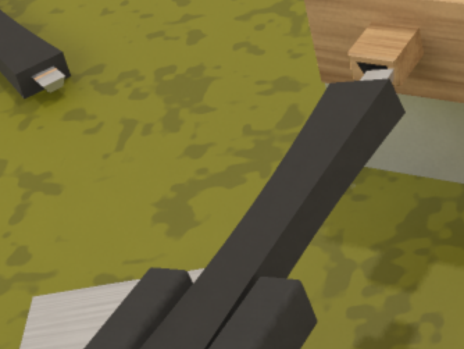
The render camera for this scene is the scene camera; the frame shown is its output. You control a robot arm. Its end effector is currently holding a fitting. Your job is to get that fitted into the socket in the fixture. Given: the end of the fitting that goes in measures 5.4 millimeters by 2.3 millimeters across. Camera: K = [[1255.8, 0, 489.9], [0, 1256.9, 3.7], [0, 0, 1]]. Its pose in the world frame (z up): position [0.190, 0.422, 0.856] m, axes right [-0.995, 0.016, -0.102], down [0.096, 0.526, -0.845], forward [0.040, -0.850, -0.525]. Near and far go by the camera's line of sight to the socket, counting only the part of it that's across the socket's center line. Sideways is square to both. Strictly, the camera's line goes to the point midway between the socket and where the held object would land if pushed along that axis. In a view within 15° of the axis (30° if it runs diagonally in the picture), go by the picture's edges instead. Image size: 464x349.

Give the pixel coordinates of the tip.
[383, 75]

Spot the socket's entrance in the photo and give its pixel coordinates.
[373, 70]

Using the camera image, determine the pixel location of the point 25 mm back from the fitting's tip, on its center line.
[314, 174]

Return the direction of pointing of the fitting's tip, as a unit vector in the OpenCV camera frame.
[0.35, -0.56, 0.75]

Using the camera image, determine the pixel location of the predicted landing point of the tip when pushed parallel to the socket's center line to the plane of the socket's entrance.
[398, 53]

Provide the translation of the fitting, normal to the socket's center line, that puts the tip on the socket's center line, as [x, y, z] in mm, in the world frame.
[5.2, -2.1, -4.4]

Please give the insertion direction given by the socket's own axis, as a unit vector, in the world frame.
[-0.37, -0.93, 0.00]

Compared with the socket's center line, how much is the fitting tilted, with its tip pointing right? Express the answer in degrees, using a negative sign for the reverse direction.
-1

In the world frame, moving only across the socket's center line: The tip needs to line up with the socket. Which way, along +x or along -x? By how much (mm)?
5.2 mm +x

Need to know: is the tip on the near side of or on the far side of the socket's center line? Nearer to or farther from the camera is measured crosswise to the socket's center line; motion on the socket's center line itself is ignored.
near side

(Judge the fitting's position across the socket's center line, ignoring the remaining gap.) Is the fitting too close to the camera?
Yes.

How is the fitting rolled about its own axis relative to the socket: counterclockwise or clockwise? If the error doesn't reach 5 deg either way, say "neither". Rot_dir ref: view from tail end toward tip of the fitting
counterclockwise

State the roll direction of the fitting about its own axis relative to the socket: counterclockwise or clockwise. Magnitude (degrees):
14 deg counterclockwise

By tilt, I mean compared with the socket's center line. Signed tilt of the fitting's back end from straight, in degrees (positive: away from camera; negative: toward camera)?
+2°

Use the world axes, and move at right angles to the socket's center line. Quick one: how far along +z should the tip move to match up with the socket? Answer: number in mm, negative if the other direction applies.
-4.4
